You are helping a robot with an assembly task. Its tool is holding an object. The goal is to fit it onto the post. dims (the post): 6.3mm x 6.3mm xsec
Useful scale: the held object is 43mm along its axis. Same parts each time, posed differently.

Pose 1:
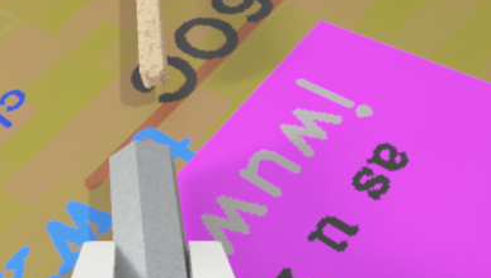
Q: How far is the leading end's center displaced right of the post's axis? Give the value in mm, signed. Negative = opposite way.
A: -4

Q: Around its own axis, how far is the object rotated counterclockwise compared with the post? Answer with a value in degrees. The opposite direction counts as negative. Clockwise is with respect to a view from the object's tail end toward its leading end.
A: -2

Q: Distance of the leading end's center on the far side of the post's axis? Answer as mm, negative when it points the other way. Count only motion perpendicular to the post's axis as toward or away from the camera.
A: 1

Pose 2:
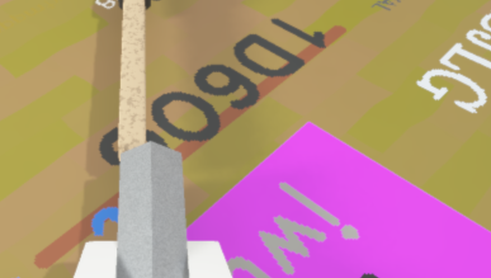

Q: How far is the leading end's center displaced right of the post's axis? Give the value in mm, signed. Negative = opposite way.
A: 4

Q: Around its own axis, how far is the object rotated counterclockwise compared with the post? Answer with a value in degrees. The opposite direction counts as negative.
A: 0

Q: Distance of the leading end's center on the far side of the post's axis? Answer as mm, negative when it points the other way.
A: 0

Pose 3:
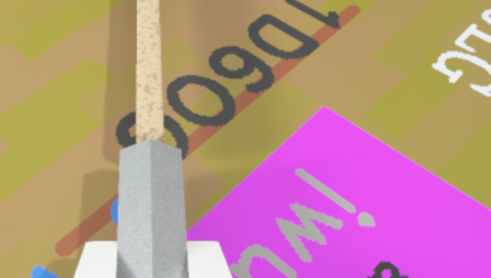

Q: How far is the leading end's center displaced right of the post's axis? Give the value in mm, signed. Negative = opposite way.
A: 0

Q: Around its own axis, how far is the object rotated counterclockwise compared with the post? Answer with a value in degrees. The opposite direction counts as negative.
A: 0

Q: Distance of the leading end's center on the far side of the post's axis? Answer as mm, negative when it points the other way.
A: 0

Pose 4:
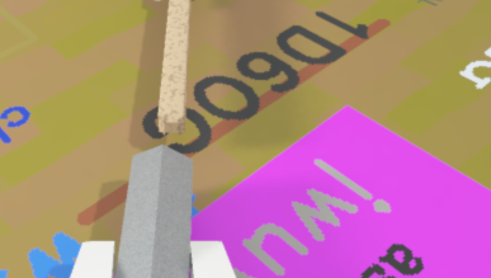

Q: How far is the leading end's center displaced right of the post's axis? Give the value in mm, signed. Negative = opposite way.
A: -1

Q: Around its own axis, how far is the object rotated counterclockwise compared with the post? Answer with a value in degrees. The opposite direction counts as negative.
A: -3

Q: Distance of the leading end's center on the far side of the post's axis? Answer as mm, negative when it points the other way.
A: 1

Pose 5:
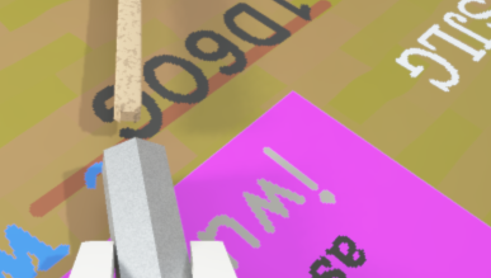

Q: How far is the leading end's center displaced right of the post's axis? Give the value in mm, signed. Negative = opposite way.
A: 1

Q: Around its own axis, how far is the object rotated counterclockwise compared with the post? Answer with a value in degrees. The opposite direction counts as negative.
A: -1

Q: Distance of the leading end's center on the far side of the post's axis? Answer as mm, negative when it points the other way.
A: 0

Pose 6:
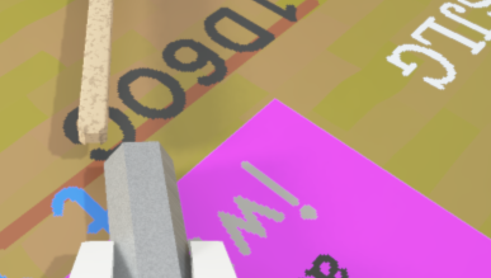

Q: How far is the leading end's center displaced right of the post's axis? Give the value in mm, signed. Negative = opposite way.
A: 11

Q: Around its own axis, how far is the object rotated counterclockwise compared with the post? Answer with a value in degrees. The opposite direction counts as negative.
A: 24

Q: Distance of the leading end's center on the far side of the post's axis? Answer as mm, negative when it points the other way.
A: 3

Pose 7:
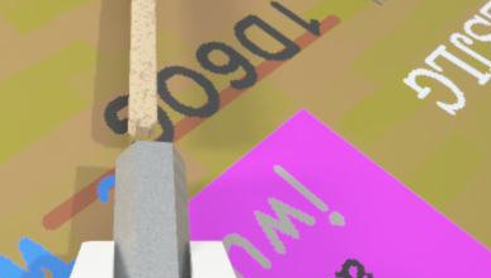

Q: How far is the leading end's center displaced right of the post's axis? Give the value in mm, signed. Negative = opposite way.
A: 2

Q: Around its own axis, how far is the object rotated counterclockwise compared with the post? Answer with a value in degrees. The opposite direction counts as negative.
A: 31

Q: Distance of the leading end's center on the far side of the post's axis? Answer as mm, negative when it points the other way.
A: -1

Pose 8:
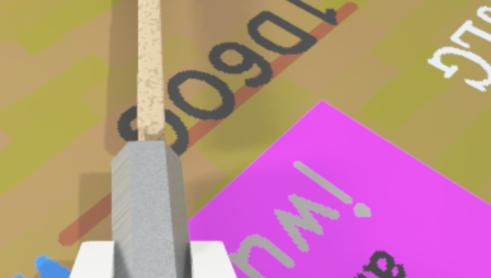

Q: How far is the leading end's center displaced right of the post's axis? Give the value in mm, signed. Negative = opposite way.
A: -1

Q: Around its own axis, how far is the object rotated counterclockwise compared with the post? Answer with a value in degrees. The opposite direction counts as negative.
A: -31

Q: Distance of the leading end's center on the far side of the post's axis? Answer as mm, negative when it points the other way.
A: -2
